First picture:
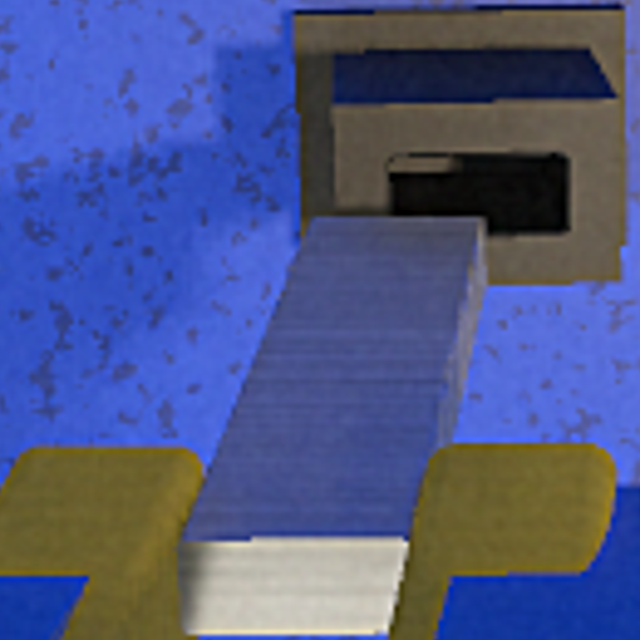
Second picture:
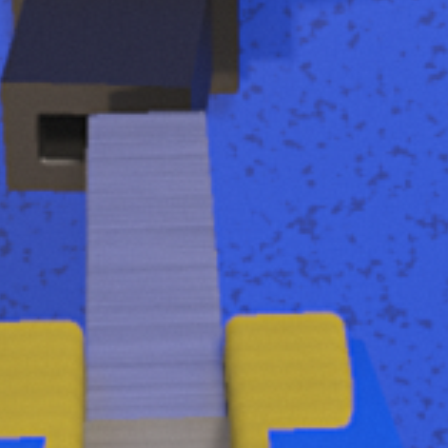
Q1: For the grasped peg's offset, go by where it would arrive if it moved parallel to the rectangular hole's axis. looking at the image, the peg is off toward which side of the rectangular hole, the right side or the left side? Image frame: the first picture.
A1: the left side

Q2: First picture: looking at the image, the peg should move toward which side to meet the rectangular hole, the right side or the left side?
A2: the right side

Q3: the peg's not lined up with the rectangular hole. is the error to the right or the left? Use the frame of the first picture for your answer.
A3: to the left

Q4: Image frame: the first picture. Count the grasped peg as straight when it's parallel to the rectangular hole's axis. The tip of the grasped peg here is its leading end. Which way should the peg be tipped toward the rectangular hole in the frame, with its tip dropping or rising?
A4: dropping

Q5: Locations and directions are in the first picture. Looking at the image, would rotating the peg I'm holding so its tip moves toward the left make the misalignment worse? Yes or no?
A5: No

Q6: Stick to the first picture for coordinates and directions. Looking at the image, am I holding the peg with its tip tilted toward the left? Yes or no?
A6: No

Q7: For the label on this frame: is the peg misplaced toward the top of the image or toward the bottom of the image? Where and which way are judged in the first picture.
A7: Bottom

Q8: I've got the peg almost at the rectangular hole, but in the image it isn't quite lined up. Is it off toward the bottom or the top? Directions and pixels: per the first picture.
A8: bottom

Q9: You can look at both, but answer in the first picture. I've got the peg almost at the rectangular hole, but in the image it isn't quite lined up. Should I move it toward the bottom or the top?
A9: top
